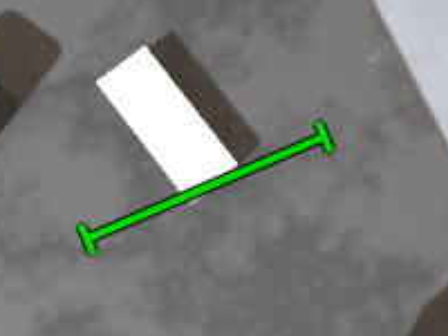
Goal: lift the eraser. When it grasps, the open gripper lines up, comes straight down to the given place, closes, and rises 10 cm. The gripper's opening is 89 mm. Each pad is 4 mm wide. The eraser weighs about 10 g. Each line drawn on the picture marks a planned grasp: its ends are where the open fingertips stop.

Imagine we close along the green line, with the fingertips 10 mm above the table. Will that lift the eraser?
No
